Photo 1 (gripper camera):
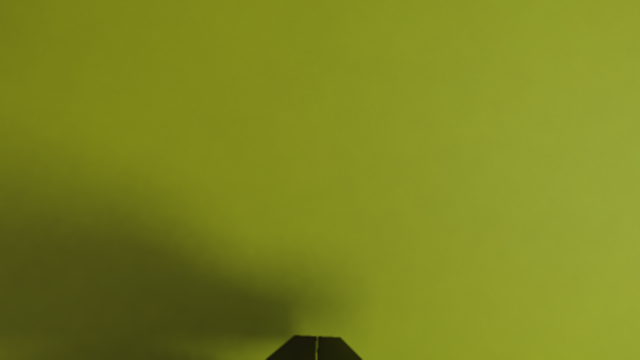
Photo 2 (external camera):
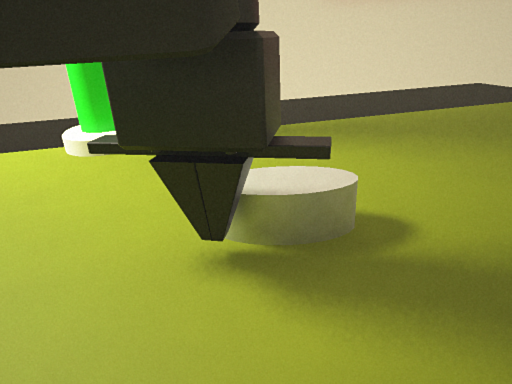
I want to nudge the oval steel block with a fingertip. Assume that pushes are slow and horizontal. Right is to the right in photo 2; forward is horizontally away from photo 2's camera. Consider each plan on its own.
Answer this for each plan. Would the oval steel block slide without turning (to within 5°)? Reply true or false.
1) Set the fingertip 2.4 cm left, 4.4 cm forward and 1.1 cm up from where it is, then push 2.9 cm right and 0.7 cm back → true
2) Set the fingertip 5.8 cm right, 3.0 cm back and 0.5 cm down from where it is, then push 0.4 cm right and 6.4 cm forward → false
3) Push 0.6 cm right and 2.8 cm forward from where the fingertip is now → false
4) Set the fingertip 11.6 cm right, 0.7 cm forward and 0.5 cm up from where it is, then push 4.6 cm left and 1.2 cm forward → true
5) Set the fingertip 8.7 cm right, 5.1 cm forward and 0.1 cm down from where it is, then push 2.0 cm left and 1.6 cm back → false
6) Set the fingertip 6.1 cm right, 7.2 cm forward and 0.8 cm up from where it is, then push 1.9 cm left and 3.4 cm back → true
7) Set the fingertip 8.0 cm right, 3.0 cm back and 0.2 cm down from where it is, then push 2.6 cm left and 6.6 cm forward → false
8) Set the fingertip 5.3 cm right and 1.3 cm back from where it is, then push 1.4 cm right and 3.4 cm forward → false
